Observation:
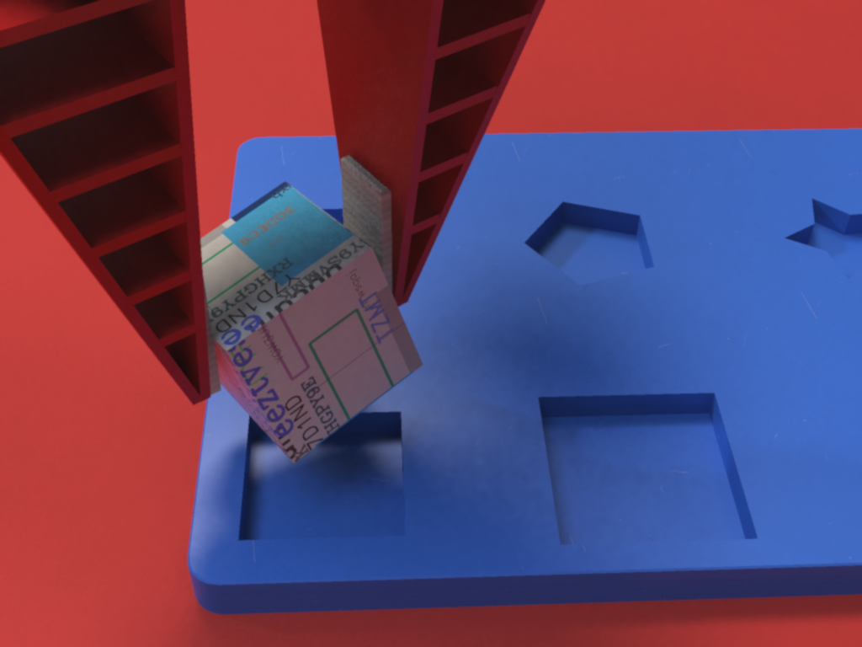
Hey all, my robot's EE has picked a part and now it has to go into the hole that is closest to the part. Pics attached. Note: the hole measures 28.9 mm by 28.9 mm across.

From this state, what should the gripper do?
Swing the part's rear end 17.2° to the right, pivoting on its leading end. Roll it 33.6° clockwise, as seen from its rear end. Move the part 8 mm toward the viewer. Then guide it straight in.

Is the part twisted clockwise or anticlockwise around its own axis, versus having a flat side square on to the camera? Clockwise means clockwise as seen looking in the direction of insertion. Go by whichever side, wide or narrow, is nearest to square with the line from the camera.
Anticlockwise

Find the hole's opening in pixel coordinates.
(323, 472)

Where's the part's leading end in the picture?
(318, 374)

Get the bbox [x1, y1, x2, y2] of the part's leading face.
[219, 295, 423, 464]

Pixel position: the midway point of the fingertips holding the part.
(287, 331)

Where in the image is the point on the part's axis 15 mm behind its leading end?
(288, 317)

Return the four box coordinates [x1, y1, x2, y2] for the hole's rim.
[238, 411, 405, 540]

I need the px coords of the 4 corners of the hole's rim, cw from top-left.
(249, 415), (401, 411), (405, 535), (238, 540)

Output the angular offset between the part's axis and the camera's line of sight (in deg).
47.3°

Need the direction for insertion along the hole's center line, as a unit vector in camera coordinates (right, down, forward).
[-0.01, 0.72, 0.69]

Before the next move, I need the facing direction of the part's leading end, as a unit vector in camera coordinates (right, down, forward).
[0.28, 0.68, 0.68]

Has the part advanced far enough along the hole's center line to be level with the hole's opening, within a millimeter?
No

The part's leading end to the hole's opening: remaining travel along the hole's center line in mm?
17 mm

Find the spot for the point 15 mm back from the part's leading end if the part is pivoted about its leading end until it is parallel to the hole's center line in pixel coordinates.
(314, 313)

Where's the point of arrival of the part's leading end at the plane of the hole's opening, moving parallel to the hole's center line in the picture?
(323, 437)

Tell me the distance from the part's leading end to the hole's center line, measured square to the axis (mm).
8 mm
